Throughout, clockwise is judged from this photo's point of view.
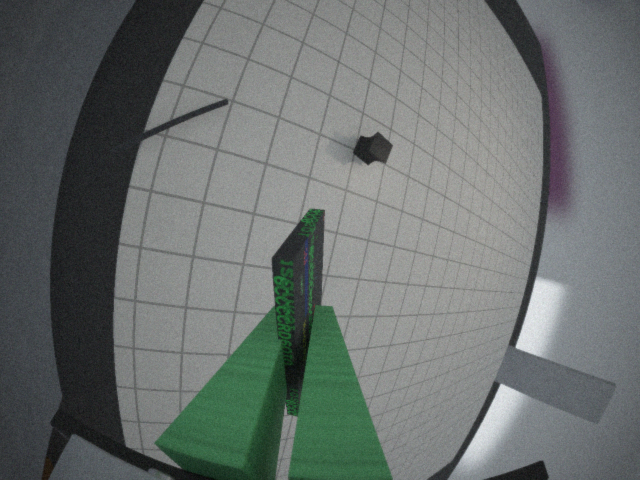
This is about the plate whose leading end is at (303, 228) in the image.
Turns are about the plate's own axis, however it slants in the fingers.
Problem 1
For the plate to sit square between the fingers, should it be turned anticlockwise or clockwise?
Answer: Anticlockwise

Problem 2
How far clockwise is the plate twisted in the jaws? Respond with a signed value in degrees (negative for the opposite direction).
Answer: 9
